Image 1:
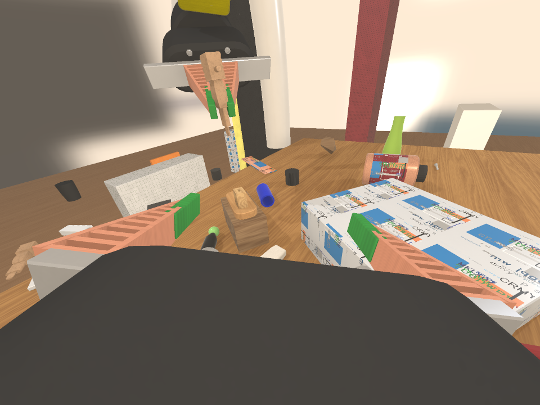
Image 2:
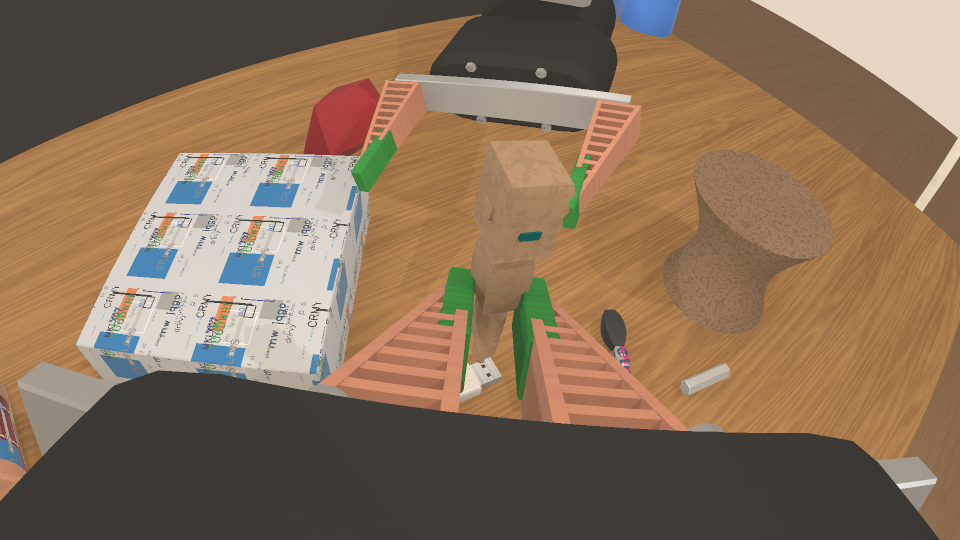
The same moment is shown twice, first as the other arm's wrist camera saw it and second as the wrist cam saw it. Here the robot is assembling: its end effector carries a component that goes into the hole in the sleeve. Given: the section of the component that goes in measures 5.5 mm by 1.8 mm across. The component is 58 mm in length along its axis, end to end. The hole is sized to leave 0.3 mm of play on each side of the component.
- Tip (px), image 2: (476,356)
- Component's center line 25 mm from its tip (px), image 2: (494,291)
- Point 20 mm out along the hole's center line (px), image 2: (465,416)
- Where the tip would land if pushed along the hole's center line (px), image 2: (461,442)
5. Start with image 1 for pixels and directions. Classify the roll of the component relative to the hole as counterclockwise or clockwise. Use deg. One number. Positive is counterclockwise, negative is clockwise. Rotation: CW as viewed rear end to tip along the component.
12.0
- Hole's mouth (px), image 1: (239,190)
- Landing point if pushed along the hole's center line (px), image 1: (238,190)
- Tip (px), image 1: (229,135)
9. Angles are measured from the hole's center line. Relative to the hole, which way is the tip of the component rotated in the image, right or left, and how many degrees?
Right, 3.4 degrees
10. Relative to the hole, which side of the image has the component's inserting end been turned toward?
Right
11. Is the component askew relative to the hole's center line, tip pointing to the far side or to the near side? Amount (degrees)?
Far side, 0.5°
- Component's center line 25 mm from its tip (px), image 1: (221,104)
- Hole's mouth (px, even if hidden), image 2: (460,442)
